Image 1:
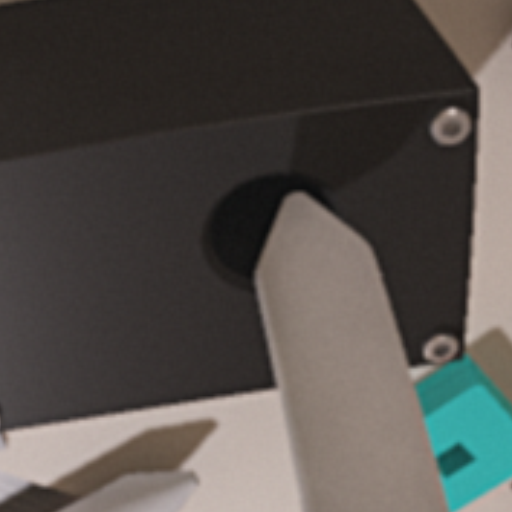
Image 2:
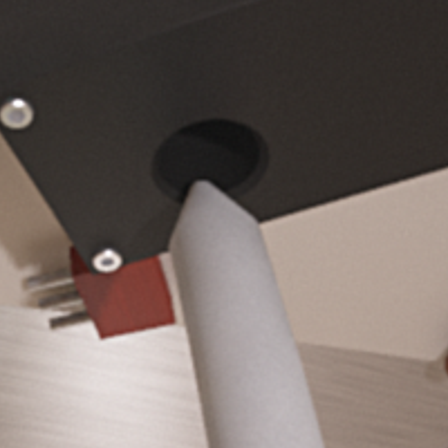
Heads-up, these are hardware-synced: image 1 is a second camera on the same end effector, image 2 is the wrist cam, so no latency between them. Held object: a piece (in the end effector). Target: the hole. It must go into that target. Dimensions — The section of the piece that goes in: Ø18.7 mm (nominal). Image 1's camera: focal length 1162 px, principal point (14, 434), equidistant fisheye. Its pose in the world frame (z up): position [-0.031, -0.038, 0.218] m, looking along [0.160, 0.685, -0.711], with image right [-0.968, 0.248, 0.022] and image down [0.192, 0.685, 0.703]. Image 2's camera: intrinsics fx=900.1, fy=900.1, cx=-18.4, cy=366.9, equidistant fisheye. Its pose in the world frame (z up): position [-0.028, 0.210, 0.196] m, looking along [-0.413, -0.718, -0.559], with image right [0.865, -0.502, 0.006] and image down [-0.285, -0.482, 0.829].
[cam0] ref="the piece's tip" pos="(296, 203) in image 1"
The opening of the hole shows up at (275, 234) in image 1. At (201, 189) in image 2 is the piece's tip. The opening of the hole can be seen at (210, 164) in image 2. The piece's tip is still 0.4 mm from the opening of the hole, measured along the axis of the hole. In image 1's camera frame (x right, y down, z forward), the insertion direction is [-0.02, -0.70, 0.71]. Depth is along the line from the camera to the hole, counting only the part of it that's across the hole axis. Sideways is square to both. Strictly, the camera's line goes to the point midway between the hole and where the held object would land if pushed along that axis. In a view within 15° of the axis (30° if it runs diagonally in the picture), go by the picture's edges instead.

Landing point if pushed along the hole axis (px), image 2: (200, 188)
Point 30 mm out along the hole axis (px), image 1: (314, 351)
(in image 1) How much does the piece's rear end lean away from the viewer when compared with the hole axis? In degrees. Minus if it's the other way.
5
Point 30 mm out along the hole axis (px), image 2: (237, 276)
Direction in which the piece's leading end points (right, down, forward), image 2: [0.00, -0.77, 0.64]
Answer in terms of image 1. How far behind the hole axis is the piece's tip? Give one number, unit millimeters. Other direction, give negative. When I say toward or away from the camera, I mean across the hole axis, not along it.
-4.8
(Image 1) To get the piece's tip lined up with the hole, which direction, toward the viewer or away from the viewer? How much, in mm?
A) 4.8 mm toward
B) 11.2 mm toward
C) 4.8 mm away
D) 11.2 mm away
C
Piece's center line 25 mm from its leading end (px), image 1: (325, 309)
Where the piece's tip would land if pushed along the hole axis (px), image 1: (296, 202)
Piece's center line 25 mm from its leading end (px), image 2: (223, 272)
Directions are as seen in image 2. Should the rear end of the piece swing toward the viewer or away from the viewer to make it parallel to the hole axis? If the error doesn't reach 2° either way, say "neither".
Away
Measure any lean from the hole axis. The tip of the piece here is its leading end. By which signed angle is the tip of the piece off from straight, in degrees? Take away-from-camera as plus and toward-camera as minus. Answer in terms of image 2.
+5°
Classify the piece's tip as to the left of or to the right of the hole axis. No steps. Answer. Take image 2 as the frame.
Left
